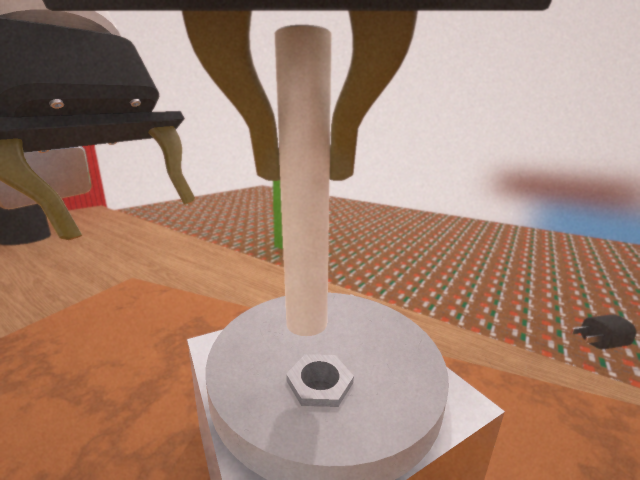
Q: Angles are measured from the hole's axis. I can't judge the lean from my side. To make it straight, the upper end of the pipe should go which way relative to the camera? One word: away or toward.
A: away
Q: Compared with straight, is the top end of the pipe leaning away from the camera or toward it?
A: Toward
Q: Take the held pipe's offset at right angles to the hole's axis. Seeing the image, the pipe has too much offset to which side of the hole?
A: The left
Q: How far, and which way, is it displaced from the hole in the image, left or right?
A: 5.9 mm left
